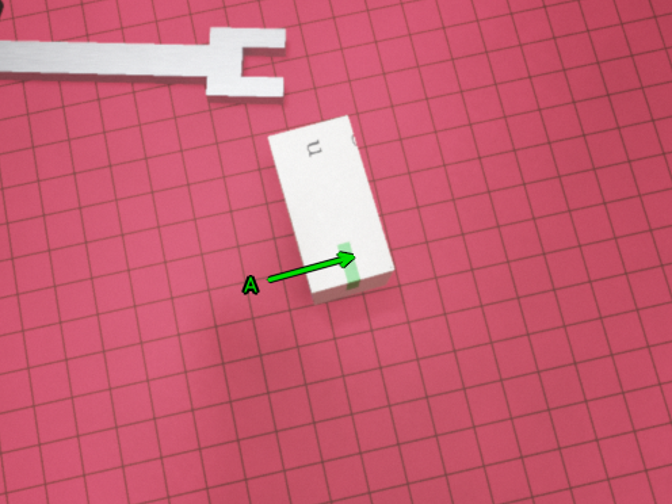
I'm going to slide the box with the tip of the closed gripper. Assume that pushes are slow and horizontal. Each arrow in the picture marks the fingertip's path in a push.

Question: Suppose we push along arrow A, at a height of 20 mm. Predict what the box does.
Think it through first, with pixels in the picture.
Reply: The push goes from (269, 279) to (351, 256).
In the picture, it goes mostly right.
The center of mass is at (330, 214).
The push's line passes below the center of mass.
Pushing right, below the center of mass, turns it counterclockwise.
Answer: It slides, and turns counterclockwise by about 35° (seen from above).
